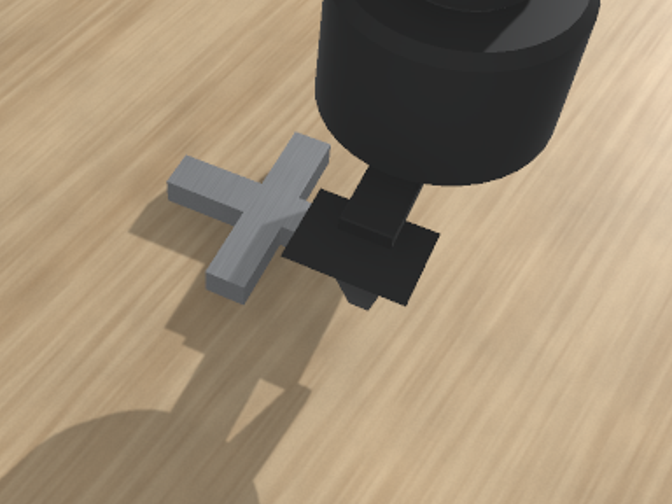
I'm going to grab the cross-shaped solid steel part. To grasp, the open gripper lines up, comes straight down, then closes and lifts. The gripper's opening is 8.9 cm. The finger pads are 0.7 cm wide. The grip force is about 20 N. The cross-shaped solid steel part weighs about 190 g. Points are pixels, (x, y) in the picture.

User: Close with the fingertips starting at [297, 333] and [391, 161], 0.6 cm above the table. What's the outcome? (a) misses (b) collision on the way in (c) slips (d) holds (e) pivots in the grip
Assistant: d
